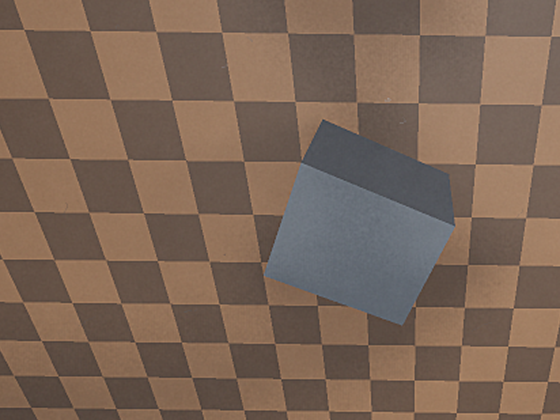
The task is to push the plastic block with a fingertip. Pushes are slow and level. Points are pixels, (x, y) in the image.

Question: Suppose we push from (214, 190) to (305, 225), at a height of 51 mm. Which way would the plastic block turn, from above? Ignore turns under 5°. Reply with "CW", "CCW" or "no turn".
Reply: no turn
